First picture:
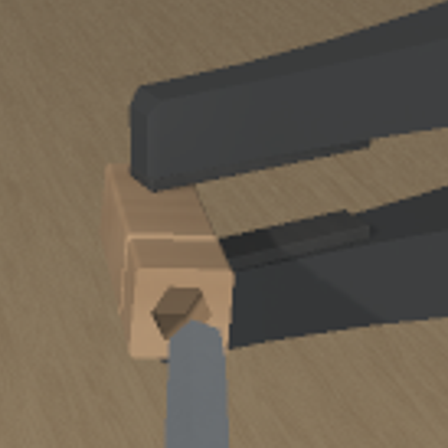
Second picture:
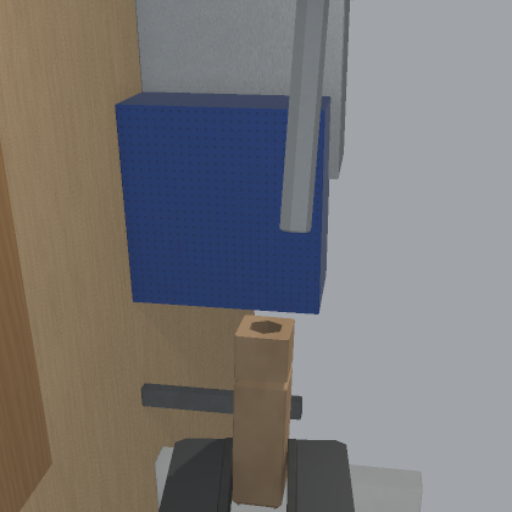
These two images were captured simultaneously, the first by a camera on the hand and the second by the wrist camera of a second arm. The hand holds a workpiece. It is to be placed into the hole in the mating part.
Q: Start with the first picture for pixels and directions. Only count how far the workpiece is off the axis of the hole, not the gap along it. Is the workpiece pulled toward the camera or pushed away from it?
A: pulled
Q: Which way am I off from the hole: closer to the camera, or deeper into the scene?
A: Closer to the camera.
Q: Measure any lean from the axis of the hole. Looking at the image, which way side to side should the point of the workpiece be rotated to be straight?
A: Left
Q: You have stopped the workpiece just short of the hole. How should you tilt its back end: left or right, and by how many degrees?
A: Right, 8°
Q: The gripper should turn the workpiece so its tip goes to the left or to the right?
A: So the tip goes to the left.
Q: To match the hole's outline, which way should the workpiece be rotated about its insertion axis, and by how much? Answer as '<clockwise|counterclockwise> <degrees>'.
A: counterclockwise 14
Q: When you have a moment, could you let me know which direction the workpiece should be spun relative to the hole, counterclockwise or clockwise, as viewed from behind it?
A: Counterclockwise
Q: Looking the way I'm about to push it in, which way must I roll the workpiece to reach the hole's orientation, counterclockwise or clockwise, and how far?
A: Counterclockwise, 14°.
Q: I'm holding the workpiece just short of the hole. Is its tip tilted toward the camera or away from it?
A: Away from the camera.
